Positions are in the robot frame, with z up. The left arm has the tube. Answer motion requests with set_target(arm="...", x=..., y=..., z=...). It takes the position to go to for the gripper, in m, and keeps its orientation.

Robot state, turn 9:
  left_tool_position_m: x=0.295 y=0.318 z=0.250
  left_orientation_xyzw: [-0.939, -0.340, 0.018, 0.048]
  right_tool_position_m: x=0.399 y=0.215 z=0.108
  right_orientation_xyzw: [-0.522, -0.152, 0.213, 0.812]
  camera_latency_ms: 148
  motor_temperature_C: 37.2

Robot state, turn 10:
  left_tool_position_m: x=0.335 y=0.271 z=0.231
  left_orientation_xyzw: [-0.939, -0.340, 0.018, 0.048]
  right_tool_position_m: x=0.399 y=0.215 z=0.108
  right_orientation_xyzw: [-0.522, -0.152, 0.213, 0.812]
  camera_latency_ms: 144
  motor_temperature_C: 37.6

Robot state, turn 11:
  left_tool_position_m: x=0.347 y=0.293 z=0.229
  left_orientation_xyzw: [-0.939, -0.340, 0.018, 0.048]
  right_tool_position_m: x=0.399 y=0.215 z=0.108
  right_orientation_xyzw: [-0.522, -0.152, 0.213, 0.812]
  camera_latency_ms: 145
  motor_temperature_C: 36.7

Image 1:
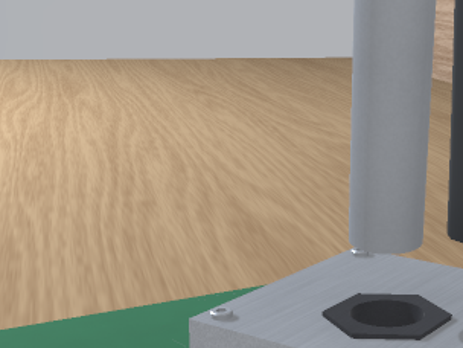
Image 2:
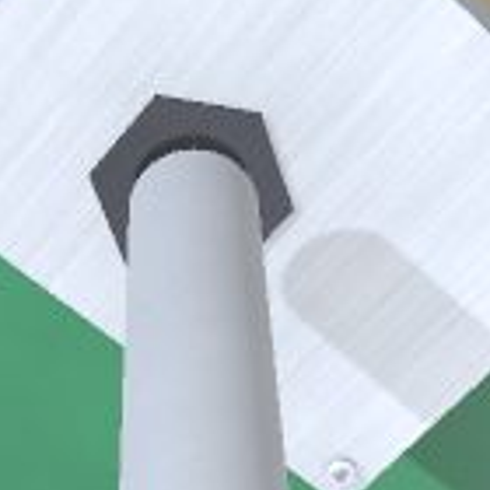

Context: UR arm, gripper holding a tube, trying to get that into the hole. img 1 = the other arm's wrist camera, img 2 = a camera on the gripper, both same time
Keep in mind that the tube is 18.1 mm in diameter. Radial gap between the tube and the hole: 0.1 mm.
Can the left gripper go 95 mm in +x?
set_target(arm="left", x=0.442, y=0.293, z=0.229)
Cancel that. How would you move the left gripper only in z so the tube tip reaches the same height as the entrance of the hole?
set_target(arm="left", x=0.347, y=0.293, z=0.212)
